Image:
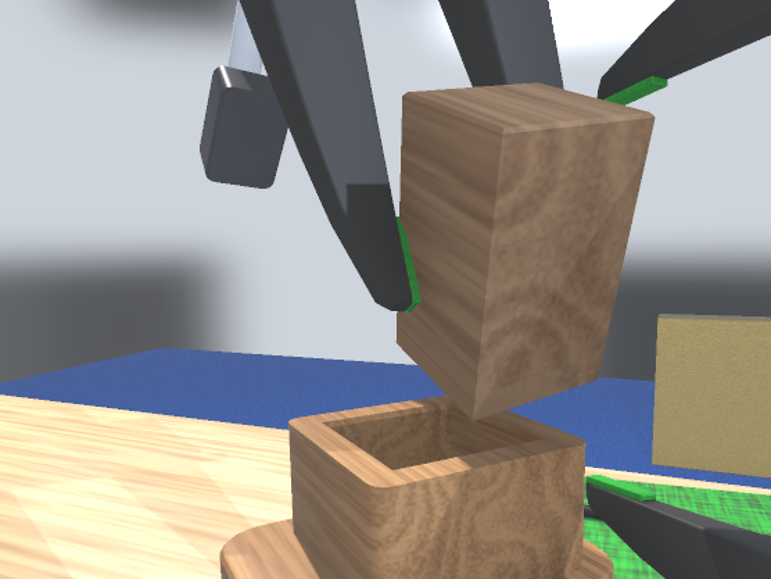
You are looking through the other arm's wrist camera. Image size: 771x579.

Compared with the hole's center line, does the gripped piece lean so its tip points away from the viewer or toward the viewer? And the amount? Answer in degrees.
away, 22 degrees
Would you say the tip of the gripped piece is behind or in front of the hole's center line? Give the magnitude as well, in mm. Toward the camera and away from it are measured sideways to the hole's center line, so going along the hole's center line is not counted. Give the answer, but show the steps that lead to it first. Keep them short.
Tip at (492, 363), hole at (427, 430)
Gap along the axis ≈ 12.4 mm
Pushed straight in, it lands at (492, 420)
Its miss has a component of 10.1 px away from the viewer
Scale that way ≈ 1.39 px/mm
Offset = 10.1 / 1.39 = 7.3 mm
=> behind, 7.3 mm
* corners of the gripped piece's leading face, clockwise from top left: (400, 346), (507, 318), (591, 381), (473, 421)
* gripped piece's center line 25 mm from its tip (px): (505, 253)
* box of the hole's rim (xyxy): [328, 403, 537, 467]
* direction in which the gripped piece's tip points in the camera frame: [-0.03, 0.86, 0.51]
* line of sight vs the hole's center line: 73 degrees
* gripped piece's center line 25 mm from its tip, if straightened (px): (493, 243)
